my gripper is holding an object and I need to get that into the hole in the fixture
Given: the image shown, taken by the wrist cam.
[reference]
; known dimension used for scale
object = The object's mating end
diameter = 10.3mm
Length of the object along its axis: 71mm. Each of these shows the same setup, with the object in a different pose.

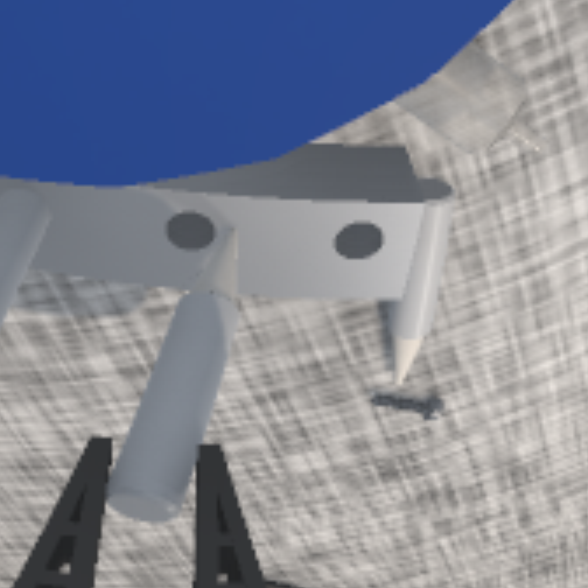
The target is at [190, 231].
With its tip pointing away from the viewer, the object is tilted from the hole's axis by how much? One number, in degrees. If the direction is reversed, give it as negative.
-10.7
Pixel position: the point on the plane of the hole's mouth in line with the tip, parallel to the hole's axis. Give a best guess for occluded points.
[233, 230]

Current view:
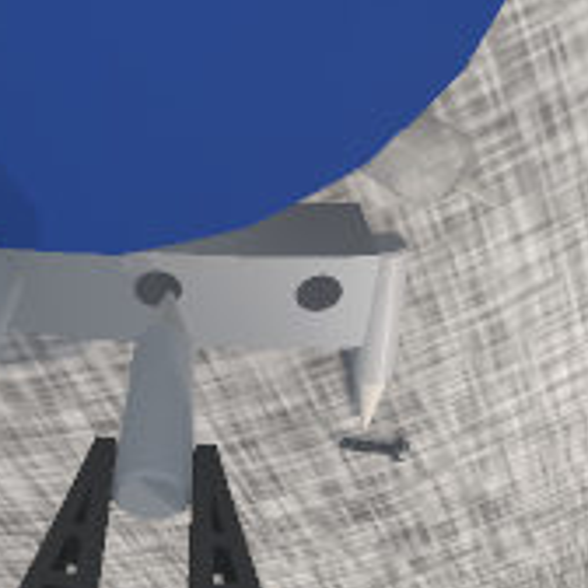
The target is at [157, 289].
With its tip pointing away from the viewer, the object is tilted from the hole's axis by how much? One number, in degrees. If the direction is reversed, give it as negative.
+5.6
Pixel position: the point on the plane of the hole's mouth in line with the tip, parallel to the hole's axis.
[169, 294]

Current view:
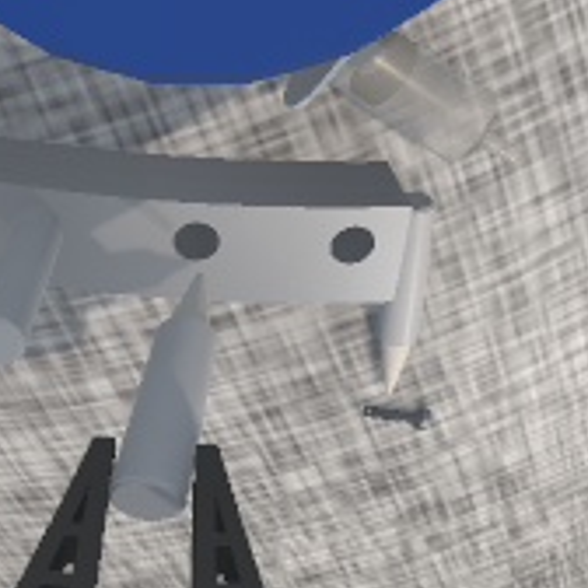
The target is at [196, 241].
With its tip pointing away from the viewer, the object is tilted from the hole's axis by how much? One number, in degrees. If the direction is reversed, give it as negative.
-0.6
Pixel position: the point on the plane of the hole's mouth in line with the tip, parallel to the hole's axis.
[200, 258]

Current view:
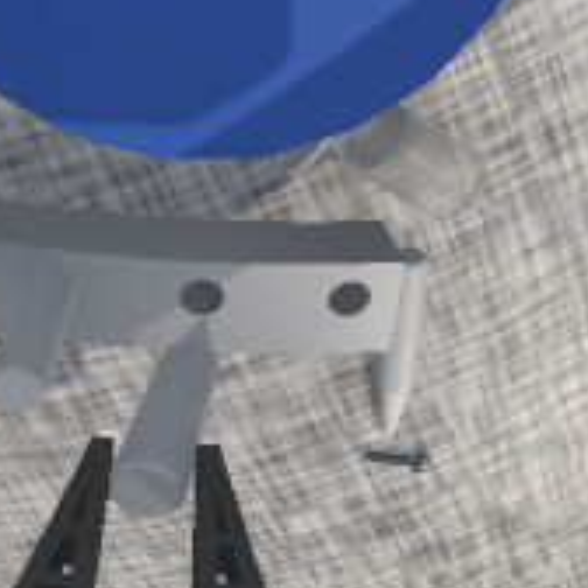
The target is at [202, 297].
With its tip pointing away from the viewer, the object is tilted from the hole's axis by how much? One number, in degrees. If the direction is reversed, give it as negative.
+7.3
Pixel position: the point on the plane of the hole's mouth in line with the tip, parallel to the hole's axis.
[203, 290]

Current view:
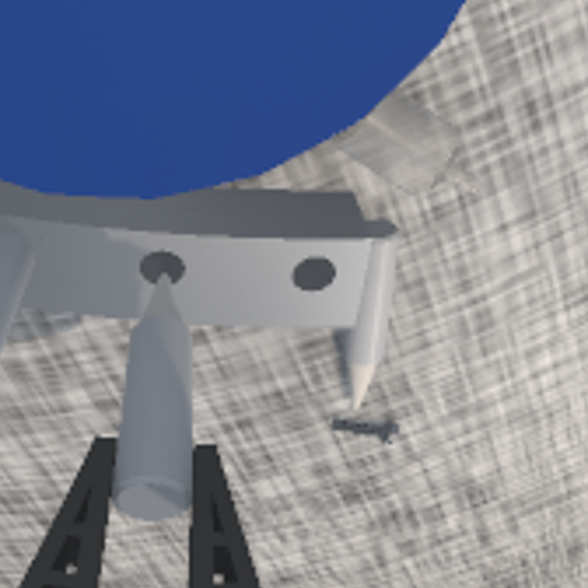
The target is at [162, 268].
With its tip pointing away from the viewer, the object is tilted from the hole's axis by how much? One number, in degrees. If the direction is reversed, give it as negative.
+0.8
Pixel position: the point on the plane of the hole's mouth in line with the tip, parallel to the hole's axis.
[166, 251]

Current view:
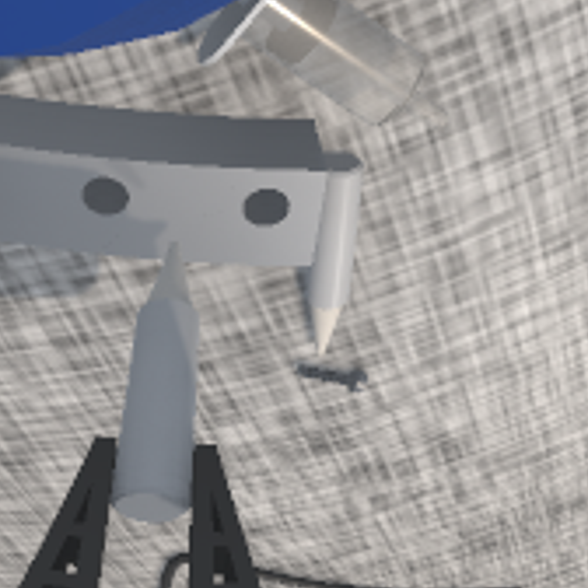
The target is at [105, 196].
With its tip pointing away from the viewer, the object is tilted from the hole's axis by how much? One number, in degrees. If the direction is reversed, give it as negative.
-4.6
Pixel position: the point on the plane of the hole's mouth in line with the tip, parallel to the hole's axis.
[176, 221]

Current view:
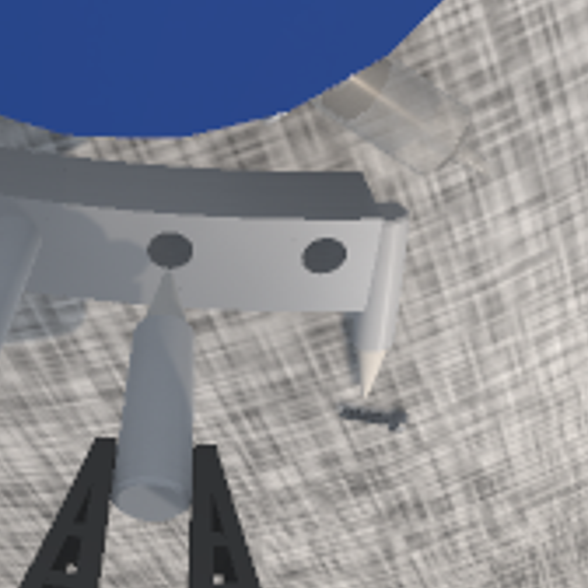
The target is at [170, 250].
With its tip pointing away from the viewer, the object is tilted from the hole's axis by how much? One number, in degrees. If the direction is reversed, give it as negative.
0.0
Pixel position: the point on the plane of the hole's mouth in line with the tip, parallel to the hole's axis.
[170, 250]

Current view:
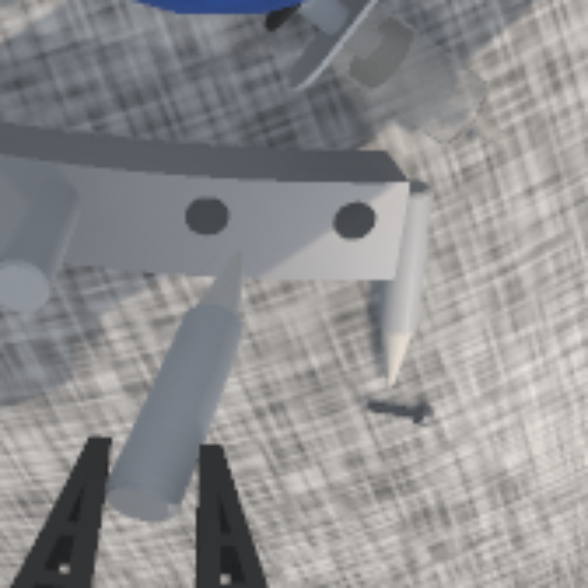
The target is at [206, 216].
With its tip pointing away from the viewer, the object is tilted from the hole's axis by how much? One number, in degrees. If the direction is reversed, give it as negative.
-12.6
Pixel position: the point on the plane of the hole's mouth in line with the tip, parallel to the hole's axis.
[235, 216]
